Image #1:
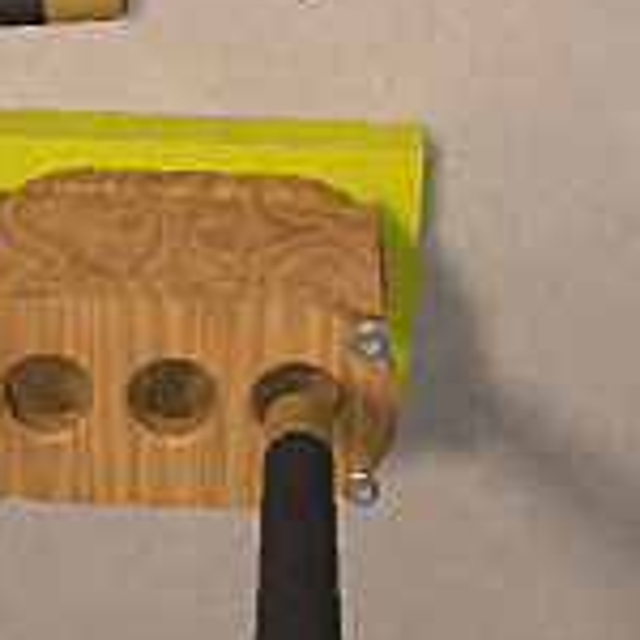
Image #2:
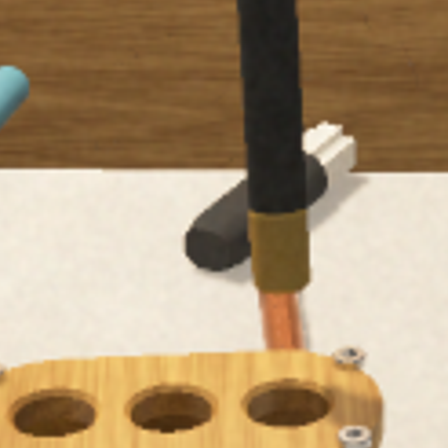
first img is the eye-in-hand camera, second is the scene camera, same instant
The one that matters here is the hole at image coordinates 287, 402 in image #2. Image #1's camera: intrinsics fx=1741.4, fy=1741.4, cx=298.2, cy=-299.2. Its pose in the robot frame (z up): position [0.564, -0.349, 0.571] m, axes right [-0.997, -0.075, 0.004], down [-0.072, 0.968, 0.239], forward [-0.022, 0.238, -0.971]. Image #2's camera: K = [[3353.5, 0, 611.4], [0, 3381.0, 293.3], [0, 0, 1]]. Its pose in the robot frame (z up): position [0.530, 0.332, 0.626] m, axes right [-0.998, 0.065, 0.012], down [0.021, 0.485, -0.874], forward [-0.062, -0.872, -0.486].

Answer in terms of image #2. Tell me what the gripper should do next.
Swing the gripped piece's back end 14° closer to the camera, pivoting on its leading end. Shift the gripped piece 9.7 mm closer to the camera. Then slide it straight in.
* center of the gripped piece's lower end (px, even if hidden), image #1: (298, 423)
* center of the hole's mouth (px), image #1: (297, 406)
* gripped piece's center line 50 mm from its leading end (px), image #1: (298, 593)
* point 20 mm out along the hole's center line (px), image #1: (297, 490)
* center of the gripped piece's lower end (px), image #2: (282, 288)
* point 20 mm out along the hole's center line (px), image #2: (283, 301)
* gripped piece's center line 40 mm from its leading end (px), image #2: (270, 61)
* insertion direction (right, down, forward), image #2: [-0.01, 0.87, 0.49]
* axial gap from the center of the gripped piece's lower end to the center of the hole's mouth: 17.3 mm
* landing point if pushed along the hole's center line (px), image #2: (285, 374)
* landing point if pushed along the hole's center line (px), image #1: (298, 353)
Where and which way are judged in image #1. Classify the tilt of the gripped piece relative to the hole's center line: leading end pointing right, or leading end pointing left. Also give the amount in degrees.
0°
